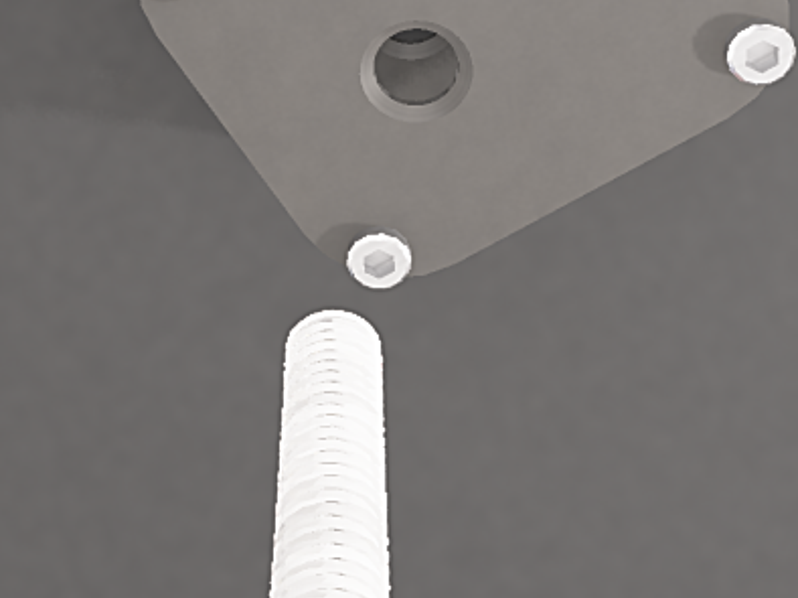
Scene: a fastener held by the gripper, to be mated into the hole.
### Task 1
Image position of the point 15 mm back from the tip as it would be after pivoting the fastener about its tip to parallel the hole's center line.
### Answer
(331, 475)
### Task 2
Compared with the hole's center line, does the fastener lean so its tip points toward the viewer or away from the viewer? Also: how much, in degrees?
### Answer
0 degrees
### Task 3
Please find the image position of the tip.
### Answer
(333, 348)
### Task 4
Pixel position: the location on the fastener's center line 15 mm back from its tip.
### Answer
(331, 475)
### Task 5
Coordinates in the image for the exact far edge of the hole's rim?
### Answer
(417, 110)
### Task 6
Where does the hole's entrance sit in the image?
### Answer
(416, 72)
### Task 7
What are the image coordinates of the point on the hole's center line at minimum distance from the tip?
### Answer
(434, 273)
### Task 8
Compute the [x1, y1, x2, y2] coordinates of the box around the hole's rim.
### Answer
[373, 33, 459, 110]
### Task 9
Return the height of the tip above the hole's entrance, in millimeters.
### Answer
36.3 mm
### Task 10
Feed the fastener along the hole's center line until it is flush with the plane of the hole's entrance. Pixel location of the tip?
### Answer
(337, 134)
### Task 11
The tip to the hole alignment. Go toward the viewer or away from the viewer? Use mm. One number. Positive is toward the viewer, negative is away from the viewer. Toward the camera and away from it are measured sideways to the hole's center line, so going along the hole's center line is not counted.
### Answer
7.0
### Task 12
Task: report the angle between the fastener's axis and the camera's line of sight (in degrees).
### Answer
36 degrees
